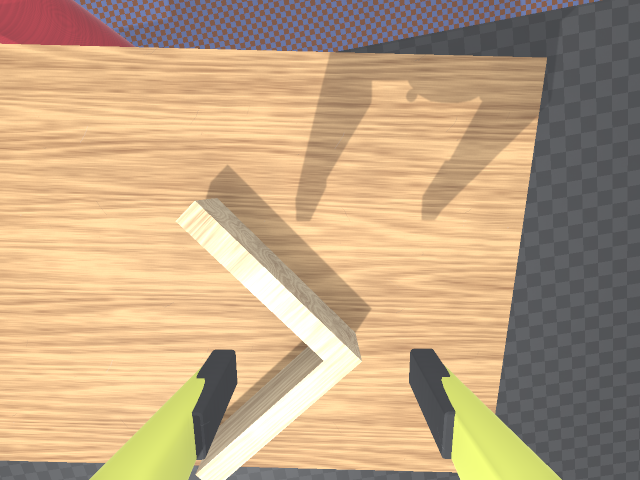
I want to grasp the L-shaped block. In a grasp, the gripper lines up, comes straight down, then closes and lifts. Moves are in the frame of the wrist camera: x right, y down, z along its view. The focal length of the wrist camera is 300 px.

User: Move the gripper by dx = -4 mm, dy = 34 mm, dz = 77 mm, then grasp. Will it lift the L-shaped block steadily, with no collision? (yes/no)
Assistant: yes

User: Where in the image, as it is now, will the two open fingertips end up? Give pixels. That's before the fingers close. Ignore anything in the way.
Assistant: [264, 369] and [365, 369]
